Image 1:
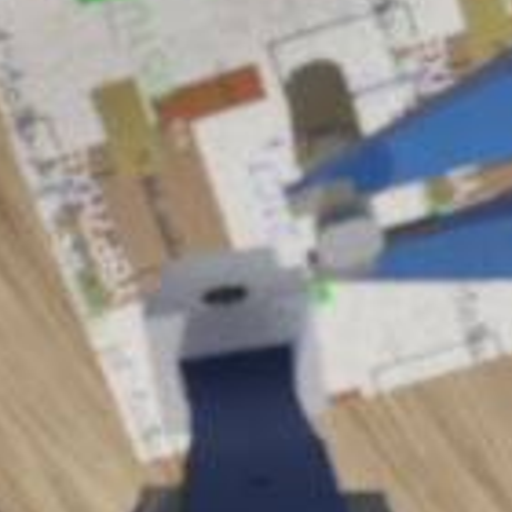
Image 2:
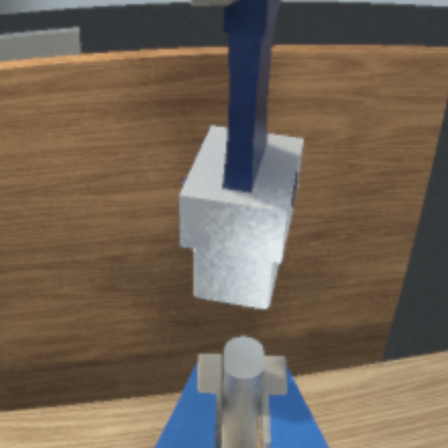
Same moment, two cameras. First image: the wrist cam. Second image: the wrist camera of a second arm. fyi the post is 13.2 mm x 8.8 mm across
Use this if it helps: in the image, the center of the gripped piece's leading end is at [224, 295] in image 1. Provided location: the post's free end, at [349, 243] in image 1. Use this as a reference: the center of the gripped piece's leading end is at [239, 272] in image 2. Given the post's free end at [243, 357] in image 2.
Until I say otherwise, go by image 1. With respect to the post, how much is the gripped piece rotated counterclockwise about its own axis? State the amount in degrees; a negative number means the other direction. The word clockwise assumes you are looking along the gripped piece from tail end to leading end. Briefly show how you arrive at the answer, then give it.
Across its leading end, its midline runs from [166, 305] to [282, 286]
Matched to the post, that would run from [168, 315] to [280, 276]
So it's rolled about 11° clockwise
Answer: -11
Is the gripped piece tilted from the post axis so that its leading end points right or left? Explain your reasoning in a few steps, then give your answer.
Leading end at [224, 295]
50 mm back along its center line: [246, 417]
If it were straight, that would be at [217, 426]
The difference has a component of 29.5 px right
At about 6.53 px/mm, that's 29.5 / 6.53 = 4.5 mm
Its tail end leans asin(4.5 / 50) = 5° that way, so its leading end points left
Answer: Left
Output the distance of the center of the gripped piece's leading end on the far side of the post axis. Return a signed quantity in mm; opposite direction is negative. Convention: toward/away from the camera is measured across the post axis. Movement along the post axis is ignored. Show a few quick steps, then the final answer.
Image 1: leading end at [224, 295], post at [349, 243]
Image 2: leading end at [239, 272], post at [243, 357]
Let g be the gap along the axis, d the offset away from image 1's camera, and s the offset to the right in image 1
s ≈ -24.6 mm
In image 1 it looks 4.9 mm out along the axis: 0.37 g + 0.92 d + 0.14 s = 4.9
In image 2 it looks 20.9 mm out along the axis: 0.7 g + 0.14 d - 0.7 s = 20.9
Solving: g = 3.7 mm, d = 7.6 mm
Answer: +7.6
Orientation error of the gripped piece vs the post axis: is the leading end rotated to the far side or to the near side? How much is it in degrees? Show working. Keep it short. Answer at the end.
Leading end at [224, 295]
50 mm back along its center line: [246, 417]
If it were straight, that would be at [217, 426]
The difference has a component of 6.5 px to the near side
At about 5.69 px/mm, that's 6.5 / 5.69 = 1.1 mm
Its tail end leans asin(1.1 / 50) = 1° that way, so its leading end points to the far side
Answer: Far side, 1°
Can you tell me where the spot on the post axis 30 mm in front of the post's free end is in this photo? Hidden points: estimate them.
[362, 307]
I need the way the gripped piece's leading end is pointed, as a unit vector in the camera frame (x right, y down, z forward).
[-0.13, -0.37, 0.92]
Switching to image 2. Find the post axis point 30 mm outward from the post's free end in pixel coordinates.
[250, 247]
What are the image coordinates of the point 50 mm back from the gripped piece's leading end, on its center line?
[250, 90]
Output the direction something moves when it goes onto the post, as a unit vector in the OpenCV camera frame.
[-0.06, 0.80, 0.59]
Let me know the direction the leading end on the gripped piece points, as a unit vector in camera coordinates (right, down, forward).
[-0.06, 0.75, 0.66]
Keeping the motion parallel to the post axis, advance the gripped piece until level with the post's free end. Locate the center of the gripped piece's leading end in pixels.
[239, 284]
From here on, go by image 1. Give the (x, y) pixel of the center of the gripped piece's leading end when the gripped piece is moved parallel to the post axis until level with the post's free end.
[224, 287]
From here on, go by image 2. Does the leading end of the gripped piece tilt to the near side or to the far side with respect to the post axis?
Far side
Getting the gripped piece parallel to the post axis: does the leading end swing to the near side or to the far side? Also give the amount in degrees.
Near side, 5°
